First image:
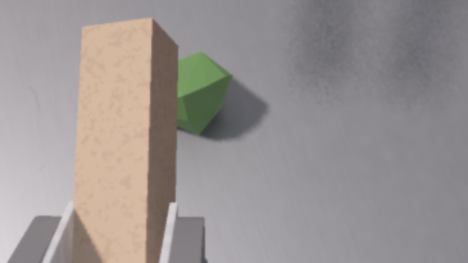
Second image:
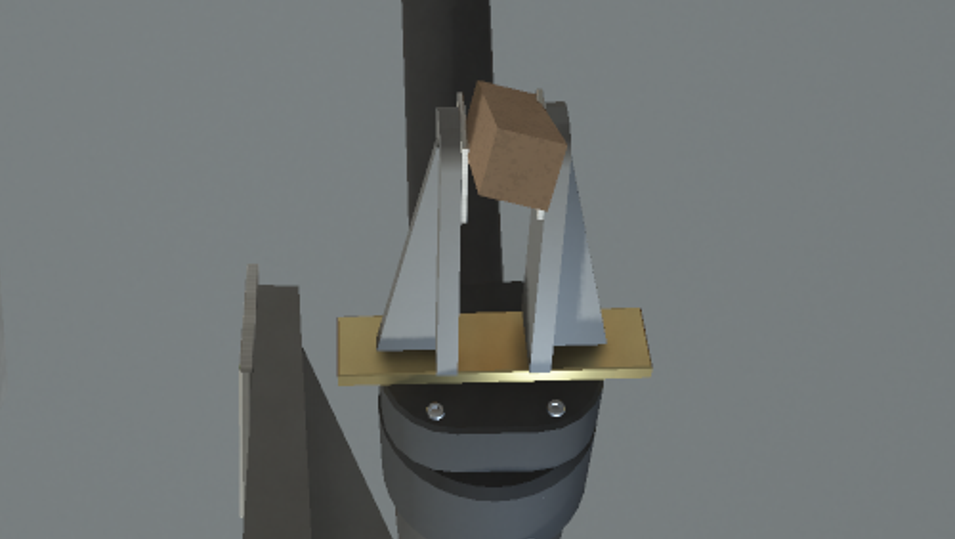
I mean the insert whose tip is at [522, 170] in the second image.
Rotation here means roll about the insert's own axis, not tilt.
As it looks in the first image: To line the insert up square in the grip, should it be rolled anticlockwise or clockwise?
Clockwise
